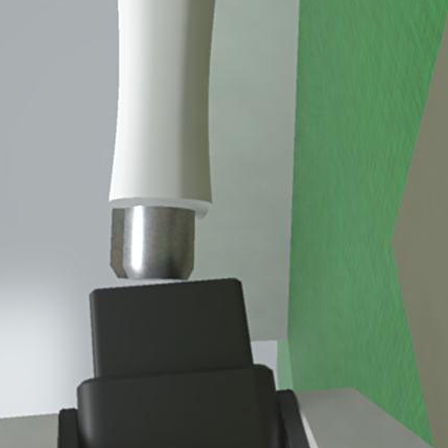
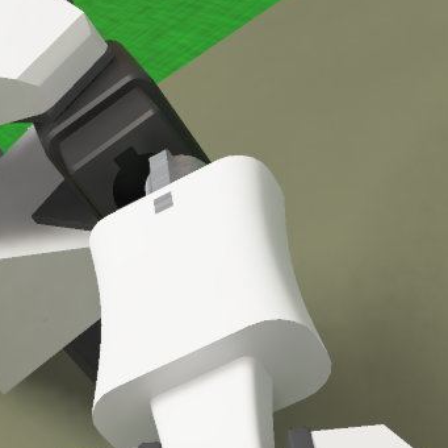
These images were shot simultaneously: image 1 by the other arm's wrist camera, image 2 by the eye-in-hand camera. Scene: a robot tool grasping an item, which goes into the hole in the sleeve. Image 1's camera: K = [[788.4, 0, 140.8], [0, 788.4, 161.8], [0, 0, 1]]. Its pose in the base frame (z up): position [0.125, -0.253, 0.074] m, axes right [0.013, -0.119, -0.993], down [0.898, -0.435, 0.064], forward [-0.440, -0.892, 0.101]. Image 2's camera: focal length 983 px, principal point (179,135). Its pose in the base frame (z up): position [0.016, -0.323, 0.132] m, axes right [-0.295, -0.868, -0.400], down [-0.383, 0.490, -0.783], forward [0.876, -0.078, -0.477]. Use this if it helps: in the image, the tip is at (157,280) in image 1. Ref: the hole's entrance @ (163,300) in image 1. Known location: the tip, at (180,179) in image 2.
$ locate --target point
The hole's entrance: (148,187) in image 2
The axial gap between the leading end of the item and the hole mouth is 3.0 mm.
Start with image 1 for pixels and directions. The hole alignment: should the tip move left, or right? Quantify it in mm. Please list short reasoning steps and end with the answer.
Tip at (157,280), hole at (163,300)
Gap along the axis ≈ 3.0 mm
Pushed straight in, it lands at (160,309)
Its miss has a component of 4.0 px left
Scale that way ≈ 10.44 px/mm
Offset = 4.0 / 10.44 = 0.4 mm
Final answer: 0.4 mm right
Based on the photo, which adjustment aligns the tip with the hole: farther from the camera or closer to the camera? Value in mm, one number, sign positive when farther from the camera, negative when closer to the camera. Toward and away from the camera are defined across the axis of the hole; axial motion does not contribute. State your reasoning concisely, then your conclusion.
Image 1: tip at (157,280), hole at (163,300)
Image 2: tip at (180,179), hole at (148,187)
Let g be the gap along the axis, d the offset away from image 1's camera, and s the offset to the right in image 1
s ≈ -0.4 mm
In image 1 it looks 2.0 mm out along the axis: 0.96 g - 0.28 d = 2.0
In image 2 it looks 3.1 mm across the axis (right is positive): 1.0 d + 0.01 s = 3.1
Solving: g = 3.0 mm, d = 3.1 mm
Final answer: -3.1
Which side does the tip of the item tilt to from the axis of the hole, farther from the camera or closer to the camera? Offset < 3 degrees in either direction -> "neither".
farther
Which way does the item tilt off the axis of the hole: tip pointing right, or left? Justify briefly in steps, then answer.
Tip at (157,280)
20 mm back along its center line: (163,85)
If it were straight, that would be at (140,106)
The difference has a component of 24.4 px right
At about 9.33 px/mm, that's 24.4 / 9.33 = 2.6 mm
Its back end leans asin(2.6 / 20) = 7° that way, so its tip points left
Final answer: left
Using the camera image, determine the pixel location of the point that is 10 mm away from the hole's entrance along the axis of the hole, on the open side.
(153,203)
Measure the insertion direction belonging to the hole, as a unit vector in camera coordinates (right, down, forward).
[0.09, 0.89, -0.45]
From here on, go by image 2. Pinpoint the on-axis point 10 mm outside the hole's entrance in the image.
(173,227)
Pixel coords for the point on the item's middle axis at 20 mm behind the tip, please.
(200,321)
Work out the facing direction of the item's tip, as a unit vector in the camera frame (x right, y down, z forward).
[-0.09, -0.56, 0.82]
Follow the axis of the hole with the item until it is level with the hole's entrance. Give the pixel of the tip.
(172,168)
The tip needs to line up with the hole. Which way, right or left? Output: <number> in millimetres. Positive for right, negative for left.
-2.5
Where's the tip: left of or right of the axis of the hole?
right
